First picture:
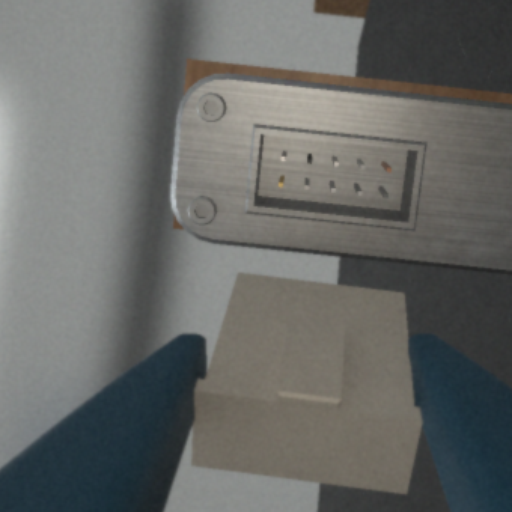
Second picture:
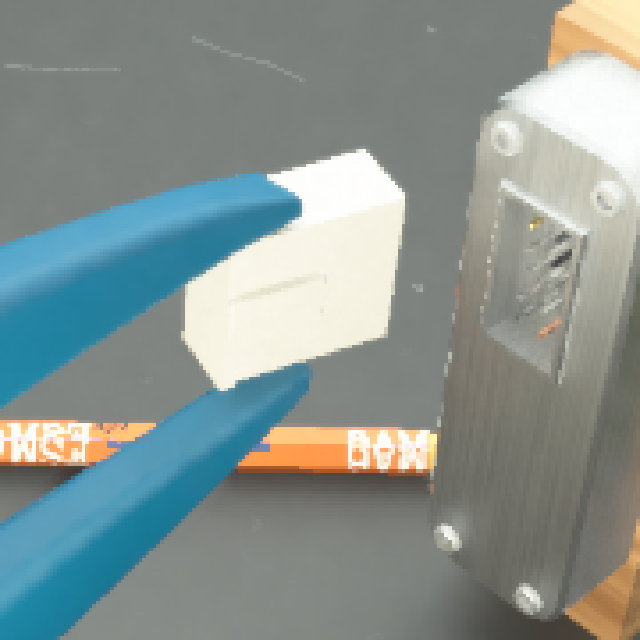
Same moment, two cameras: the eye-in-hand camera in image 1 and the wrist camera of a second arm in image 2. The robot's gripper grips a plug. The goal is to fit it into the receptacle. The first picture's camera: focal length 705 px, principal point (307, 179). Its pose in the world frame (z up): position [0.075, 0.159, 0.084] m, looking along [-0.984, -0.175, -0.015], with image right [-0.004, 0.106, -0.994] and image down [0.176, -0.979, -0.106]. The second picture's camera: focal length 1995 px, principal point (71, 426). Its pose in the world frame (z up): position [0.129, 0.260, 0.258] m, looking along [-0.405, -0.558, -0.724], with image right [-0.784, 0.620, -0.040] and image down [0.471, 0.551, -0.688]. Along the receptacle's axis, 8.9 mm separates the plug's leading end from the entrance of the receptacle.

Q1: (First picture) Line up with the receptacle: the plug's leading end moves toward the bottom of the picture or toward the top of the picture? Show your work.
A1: Leading end at (317, 312), receptacle at (335, 178)
Gap along the axis ≈ 8.9 mm
Pushed straight in, it lands at (316, 294)
Its miss has a component of 115.6 px toward the bottom of the picture
Scale that way ≈ 6.21 px/mm
Offset = 115.6 / 6.21 = 18.6 mm
So: up

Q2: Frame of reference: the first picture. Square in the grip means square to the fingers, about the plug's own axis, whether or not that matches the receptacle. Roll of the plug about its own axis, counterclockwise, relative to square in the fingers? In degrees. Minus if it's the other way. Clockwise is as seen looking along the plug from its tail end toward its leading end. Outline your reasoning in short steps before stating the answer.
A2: Across its leading end, its midline runs from (236, 302) to (398, 322)
Square in the fingers, that would run from (236, 308) to (399, 316)
So it's rolled about 6° clockwise
So: -6

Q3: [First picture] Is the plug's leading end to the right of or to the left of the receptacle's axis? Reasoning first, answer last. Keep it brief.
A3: Leading end at (317, 312), receptacle at (335, 178)
Gap along the axis ≈ 8.9 mm
Pushed straight in, it lands at (316, 294)
Its miss has a component of 18.3 px left
Scale that way ≈ 6.35 px/mm
Offset = 18.3 / 6.35 = 2.9 mm
So: left

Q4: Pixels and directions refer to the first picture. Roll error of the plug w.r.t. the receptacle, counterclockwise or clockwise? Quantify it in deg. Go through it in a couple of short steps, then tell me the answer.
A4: Across its leading end, its midline runs from (236, 302) to (398, 322)
Matched to the receptacle, that would run from (236, 302) to (398, 322)
So it's rolled about 0°
So: 0°

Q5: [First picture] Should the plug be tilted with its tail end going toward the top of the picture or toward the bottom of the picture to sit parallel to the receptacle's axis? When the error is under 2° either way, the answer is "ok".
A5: up

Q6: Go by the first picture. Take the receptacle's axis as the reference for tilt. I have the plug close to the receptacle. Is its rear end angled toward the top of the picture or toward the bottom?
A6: Bottom

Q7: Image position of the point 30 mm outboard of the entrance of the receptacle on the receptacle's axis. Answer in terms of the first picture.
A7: (345, 215)

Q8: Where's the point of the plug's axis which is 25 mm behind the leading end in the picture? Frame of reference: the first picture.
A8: (303, 440)

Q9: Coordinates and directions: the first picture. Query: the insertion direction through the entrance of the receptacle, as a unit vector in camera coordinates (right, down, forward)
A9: [0.00, -0.14, 0.99]

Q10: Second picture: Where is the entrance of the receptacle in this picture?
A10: (528, 287)

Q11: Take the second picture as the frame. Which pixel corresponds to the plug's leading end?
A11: (376, 243)

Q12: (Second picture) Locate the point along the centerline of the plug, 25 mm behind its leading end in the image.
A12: (210, 292)

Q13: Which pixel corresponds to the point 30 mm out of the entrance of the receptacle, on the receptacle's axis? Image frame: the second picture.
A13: (369, 397)

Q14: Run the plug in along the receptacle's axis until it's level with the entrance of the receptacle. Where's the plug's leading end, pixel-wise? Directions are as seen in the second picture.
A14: (422, 214)
